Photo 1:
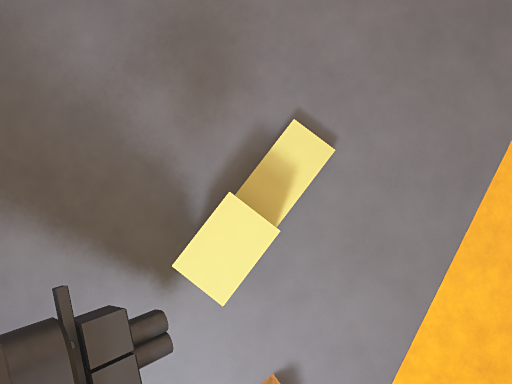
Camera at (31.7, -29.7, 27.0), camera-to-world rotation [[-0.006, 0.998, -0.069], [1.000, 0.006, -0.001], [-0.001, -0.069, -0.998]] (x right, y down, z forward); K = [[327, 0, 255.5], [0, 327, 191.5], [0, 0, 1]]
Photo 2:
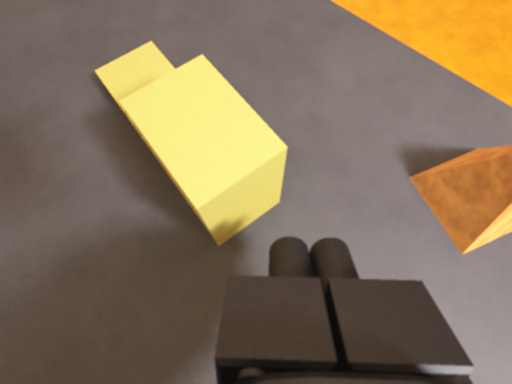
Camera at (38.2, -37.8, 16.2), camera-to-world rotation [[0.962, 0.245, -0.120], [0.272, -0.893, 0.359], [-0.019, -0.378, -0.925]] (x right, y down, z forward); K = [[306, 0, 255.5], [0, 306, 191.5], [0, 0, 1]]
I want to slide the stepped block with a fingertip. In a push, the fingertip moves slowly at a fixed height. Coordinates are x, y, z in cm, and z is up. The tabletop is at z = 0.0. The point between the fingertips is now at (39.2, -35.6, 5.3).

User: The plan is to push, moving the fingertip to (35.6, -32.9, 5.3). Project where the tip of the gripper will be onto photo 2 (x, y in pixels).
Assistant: (232, 169)

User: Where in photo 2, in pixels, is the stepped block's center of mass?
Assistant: (196, 143)

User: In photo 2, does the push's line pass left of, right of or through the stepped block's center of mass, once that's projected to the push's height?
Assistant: Through it

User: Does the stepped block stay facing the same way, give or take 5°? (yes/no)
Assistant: yes

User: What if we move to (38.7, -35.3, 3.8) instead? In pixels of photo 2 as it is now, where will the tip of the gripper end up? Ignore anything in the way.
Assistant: (291, 258)

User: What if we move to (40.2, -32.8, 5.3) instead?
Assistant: (347, 195)
